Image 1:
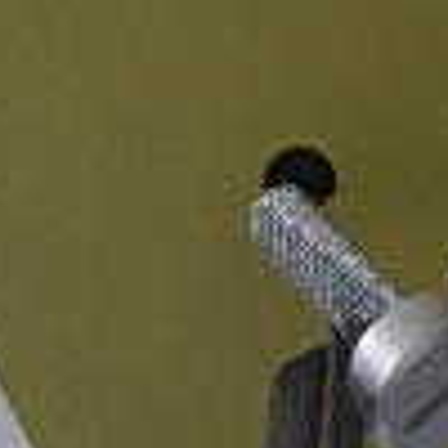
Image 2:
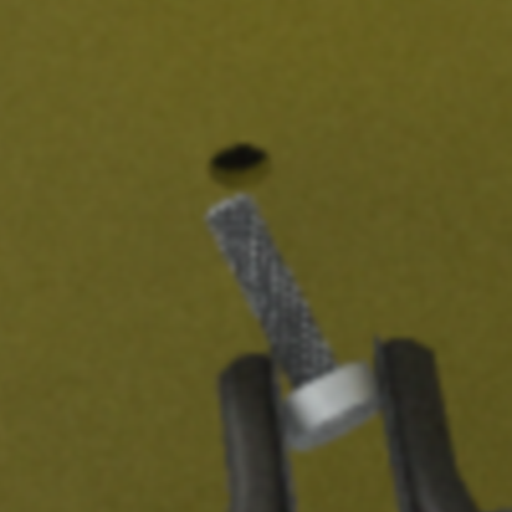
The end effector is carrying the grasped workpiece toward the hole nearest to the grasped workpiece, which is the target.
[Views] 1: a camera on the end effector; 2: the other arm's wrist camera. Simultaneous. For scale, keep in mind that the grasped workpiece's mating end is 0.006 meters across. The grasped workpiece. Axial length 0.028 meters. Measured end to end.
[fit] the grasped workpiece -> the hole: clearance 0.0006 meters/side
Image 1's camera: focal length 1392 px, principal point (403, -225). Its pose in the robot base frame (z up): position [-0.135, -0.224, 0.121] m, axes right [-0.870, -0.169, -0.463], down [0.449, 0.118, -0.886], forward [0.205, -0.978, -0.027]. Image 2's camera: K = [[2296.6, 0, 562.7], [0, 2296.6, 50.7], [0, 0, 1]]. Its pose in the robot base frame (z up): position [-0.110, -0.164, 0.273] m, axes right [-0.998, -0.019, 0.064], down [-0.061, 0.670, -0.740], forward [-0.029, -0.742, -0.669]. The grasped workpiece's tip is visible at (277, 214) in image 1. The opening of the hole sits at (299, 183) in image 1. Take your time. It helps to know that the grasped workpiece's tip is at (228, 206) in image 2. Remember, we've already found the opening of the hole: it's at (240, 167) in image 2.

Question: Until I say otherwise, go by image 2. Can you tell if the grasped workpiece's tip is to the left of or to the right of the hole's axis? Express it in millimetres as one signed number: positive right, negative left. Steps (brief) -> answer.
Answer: Tip at (228, 206), hole at (240, 167)
Gap along the axis ≈ 6.0 mm
Pushed straight in, it lands at (223, 168)
Its miss has a component of 16.9 px left
Scale that way ≈ 8.93 px/mm
Offset = 16.9 / 8.93 = 1.9 mm
Answer: -1.9
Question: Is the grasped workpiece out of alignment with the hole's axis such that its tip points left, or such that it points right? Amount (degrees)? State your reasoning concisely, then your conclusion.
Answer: Tip at (228, 206)
20 mm back along its center line: (308, 365)
If it were straight, that would be at (245, 343)
The difference has a component of 61.1 px right
At about 9.44 px/mm, that's 61.1 / 9.44 = 6.5 mm
Its tail end leans asin(6.5 / 20) = 19° that way, so its tip points left
Answer: left, 19 deg
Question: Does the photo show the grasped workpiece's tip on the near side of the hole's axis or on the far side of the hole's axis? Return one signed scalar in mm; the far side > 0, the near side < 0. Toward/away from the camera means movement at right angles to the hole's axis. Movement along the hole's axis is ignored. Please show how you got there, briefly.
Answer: Image 2: tip at (228, 206), hole at (240, 167)
Image 1: tip at (277, 214), hole at (299, 183)
Let g be the gap along the axis, d the offset away from image 2's camera, and s the offset to the right in image 2
s ≈ -1.9 mm
In image 2 it looks 4.2 mm out along the axis: 0.71 g + 0.7 d = 4.2
In image 1 it looks -1.5 mm across the axis (right is positive): 0.65 d + 0.76 s = -1.5
Solving: g = 6.0 mm, d = -0.1 mm
Answer: -0.1
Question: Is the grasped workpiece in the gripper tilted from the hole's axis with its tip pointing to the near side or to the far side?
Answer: near side
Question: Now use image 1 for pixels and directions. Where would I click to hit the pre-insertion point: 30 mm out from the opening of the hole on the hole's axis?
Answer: (277, 310)
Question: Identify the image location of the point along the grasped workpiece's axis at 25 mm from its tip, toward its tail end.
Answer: (424, 376)
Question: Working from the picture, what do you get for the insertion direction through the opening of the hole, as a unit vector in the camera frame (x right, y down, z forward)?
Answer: [-0.02, -0.02, 1.00]
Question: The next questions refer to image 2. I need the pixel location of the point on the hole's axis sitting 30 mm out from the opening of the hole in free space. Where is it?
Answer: (267, 370)
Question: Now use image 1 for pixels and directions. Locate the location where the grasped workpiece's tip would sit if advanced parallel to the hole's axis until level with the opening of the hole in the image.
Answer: (281, 193)
